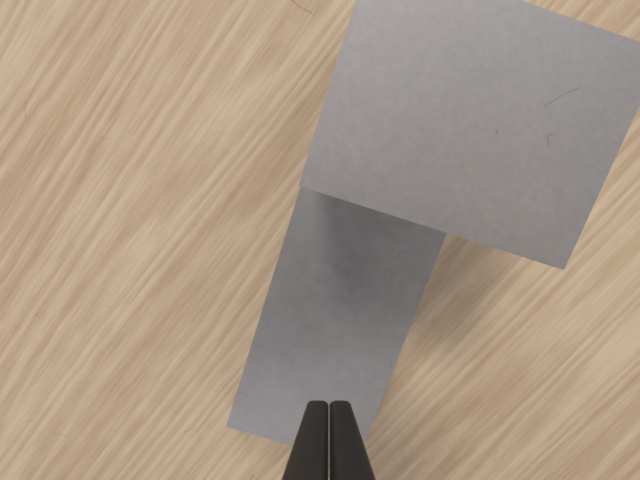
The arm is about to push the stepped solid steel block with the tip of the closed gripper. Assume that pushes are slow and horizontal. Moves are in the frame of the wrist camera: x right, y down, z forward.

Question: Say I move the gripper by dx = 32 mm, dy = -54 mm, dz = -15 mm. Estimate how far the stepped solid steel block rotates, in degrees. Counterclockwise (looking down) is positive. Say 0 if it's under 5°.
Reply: 20
